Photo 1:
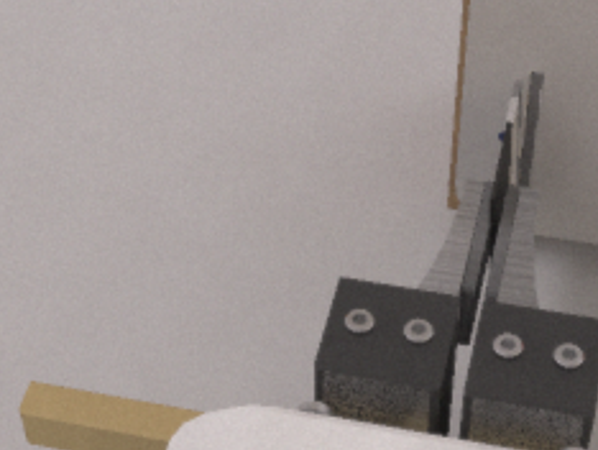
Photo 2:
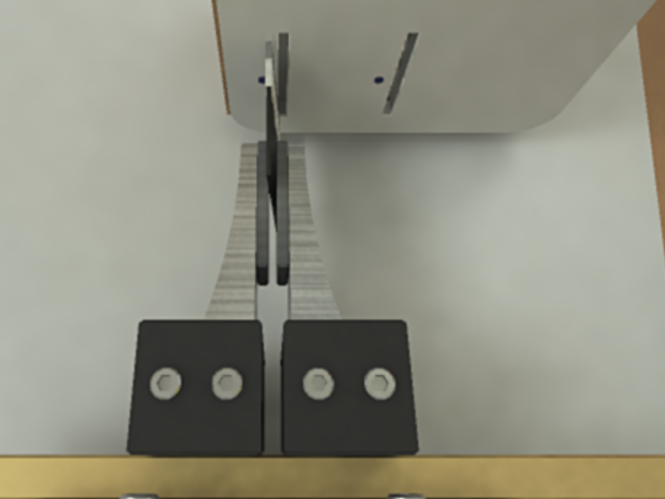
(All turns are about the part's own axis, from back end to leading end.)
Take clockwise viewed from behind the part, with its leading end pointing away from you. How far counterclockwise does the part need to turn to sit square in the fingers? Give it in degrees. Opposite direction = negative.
-3.7
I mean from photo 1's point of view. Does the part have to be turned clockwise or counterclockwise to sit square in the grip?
Clockwise
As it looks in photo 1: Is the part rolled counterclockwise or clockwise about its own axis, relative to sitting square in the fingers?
Counterclockwise
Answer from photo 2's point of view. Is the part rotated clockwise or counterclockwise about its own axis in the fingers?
Counterclockwise
